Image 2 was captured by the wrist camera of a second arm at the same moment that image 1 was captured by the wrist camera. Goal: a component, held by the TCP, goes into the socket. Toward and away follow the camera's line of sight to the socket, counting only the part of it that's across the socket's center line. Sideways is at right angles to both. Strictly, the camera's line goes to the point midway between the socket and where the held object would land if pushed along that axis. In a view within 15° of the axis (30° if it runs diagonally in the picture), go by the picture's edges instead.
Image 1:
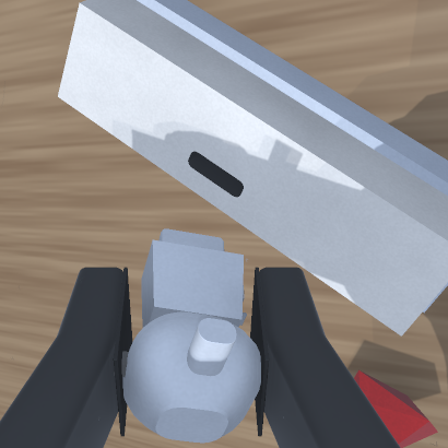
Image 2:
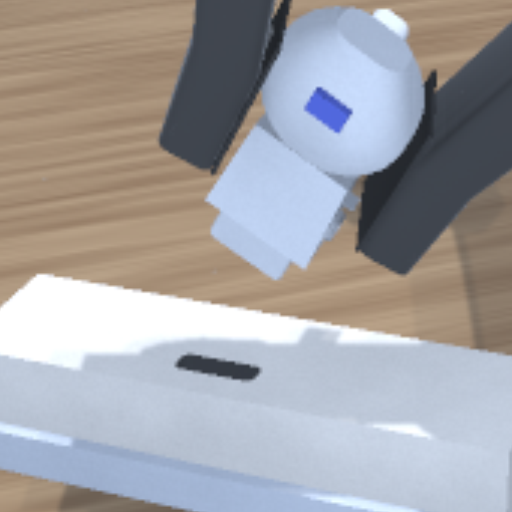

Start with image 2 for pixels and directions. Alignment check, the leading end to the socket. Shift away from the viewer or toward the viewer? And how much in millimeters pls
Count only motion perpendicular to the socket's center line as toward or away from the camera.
4 mm away

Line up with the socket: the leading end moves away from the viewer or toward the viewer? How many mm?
4 mm away

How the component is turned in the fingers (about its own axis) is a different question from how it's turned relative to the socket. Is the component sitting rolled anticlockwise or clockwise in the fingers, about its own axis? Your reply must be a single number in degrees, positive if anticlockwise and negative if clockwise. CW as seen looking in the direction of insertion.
-13

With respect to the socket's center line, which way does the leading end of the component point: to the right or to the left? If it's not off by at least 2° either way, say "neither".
left

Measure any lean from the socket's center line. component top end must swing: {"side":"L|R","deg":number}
{"side":"L","deg":29}

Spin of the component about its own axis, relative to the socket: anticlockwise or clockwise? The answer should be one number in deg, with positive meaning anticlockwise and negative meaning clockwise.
5

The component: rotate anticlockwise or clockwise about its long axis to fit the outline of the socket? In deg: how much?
5° clockwise

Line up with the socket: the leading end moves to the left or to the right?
left

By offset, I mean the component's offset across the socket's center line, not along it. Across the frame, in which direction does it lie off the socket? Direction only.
right

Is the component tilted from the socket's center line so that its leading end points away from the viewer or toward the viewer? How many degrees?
17° away

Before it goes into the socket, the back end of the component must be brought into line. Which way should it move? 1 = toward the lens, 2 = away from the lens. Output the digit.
2
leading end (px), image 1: (191, 237)
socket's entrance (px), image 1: (215, 174)
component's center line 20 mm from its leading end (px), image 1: (191, 304)
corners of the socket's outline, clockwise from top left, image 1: (192, 148), (245, 184), (238, 199), (186, 164)
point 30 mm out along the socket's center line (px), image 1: (152, 228)
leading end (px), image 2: (246, 253)
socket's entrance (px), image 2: (218, 367)
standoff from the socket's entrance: 25 mm
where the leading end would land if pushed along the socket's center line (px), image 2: (257, 373)
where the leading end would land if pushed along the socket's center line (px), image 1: (241, 190)
